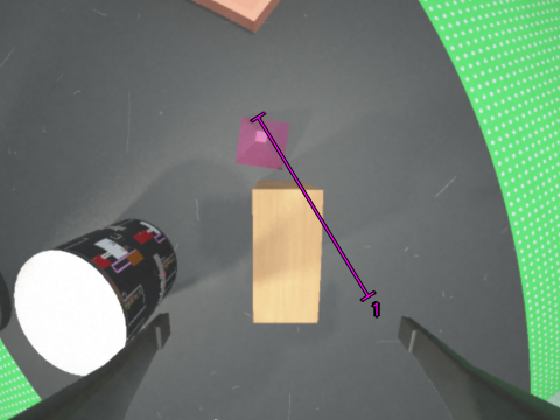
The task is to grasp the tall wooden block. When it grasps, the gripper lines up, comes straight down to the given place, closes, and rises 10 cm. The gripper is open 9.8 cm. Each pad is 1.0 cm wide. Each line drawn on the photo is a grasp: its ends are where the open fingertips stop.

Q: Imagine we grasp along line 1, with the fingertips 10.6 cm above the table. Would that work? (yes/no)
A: no
